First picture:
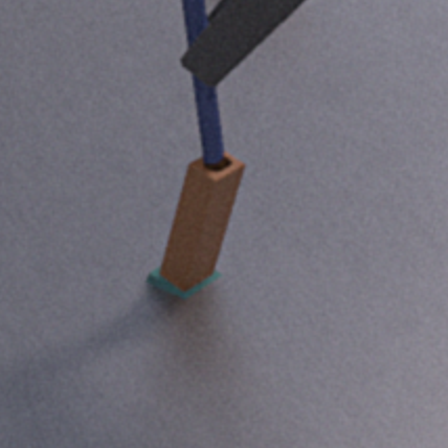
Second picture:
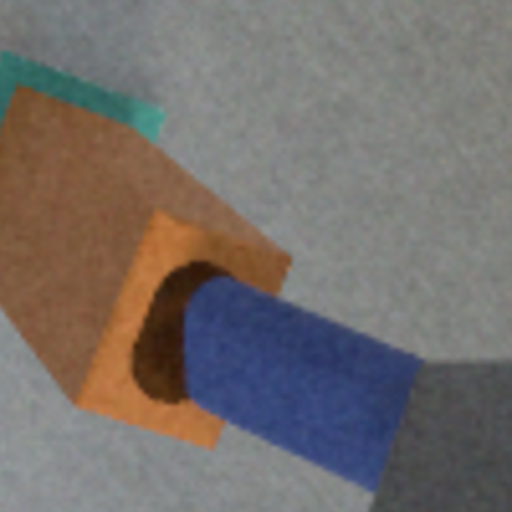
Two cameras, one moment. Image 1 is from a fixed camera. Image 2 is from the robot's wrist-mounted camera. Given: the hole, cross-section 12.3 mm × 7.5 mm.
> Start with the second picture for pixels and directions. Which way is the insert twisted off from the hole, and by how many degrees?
Counterclockwise, 27°
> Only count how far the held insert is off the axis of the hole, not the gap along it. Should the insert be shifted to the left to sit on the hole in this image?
Yes
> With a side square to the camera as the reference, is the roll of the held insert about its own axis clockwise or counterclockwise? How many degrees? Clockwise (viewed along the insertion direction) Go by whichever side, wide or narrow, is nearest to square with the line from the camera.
Counterclockwise, 34°
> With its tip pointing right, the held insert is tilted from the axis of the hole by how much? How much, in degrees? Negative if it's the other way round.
-21
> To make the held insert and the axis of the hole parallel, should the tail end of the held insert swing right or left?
Left
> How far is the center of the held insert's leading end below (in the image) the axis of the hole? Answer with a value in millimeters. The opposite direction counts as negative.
+0.6
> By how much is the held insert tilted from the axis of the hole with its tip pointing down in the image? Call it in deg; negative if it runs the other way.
-3
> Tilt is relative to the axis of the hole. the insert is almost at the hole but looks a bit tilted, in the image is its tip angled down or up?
its tip is angled up.
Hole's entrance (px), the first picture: x=217, y=163
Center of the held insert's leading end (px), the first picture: x=213, y=155
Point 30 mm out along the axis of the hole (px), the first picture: x=237, y=94
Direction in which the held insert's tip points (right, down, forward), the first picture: [0.18, 0.89, 0.41]
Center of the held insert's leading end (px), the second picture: x=218, y=345
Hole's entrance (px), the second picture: x=186, y=333
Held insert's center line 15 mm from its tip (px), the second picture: x=338, y=399
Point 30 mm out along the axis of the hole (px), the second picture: x=302, y=452
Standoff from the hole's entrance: 2.4 mm
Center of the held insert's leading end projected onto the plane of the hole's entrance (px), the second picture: x=210, y=336
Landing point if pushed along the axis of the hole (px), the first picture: x=212, y=160
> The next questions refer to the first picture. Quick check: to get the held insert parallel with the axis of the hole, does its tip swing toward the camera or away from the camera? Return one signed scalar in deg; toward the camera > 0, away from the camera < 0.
-5
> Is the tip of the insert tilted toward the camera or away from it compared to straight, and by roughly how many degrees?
Toward the camera, 5°
